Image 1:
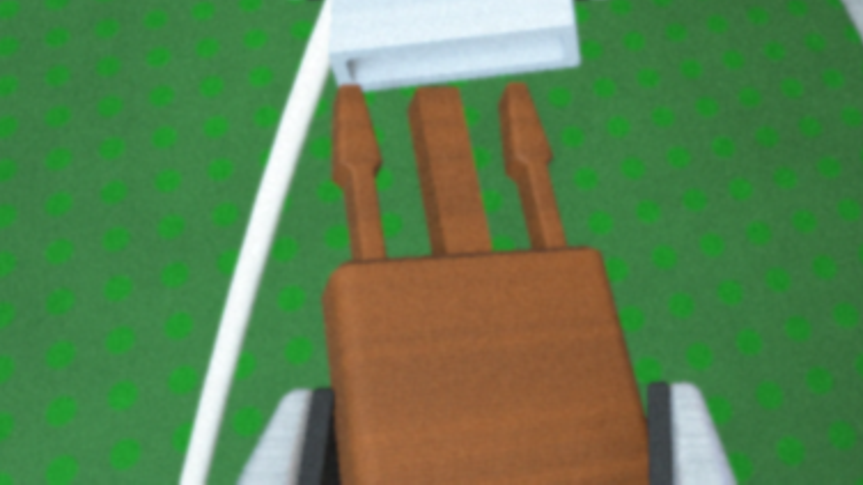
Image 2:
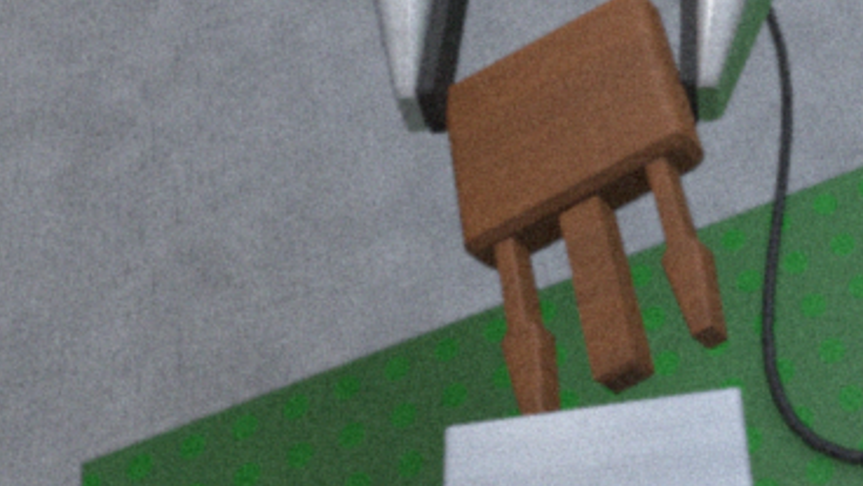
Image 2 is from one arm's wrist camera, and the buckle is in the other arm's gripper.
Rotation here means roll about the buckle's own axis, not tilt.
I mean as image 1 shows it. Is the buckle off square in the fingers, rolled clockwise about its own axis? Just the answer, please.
yes
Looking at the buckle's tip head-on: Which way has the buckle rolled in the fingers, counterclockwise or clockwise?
counterclockwise
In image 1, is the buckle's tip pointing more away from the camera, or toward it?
away
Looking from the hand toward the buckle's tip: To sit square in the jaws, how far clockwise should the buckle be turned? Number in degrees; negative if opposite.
-22.9
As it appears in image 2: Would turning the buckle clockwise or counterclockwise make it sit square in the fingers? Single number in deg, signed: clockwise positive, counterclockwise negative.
+22.9
